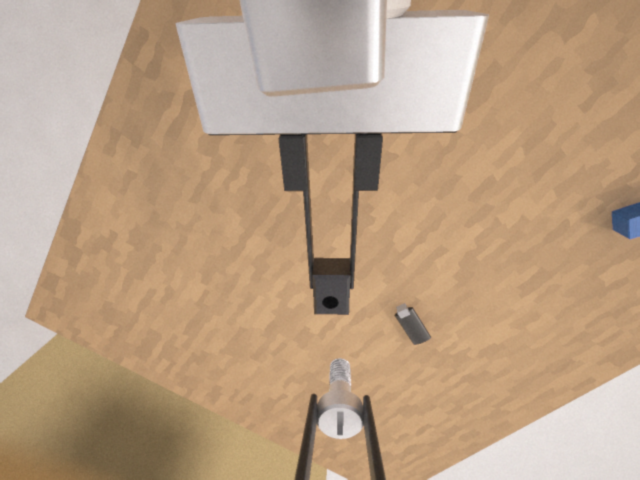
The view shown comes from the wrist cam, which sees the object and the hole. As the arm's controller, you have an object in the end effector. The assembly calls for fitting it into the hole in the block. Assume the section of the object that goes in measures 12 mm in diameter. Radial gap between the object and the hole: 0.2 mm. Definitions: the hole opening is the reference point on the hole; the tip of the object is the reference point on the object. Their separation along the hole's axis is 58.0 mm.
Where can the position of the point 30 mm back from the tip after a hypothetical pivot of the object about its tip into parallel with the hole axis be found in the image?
(340, 414)
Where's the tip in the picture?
(340, 365)
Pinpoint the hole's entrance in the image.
(330, 302)
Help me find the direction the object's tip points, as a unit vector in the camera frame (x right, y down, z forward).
[0.05, -0.38, 0.92]
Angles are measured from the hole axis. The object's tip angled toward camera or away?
away
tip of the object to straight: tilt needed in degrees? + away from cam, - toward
-9°
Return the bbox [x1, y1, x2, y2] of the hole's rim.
[322, 296, 338, 308]
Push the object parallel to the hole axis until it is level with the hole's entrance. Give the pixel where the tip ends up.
(339, 300)
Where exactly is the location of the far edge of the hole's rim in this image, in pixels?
(330, 308)
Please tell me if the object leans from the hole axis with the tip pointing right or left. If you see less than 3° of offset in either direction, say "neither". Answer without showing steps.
neither
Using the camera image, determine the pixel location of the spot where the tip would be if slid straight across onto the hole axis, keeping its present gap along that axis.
(328, 367)
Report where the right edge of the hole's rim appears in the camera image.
(338, 302)
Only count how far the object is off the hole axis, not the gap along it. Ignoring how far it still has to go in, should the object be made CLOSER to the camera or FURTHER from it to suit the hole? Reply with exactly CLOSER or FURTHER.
FURTHER
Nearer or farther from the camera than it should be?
nearer
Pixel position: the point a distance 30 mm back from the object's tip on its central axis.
(340, 408)
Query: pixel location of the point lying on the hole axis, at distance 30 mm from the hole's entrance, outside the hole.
(329, 332)
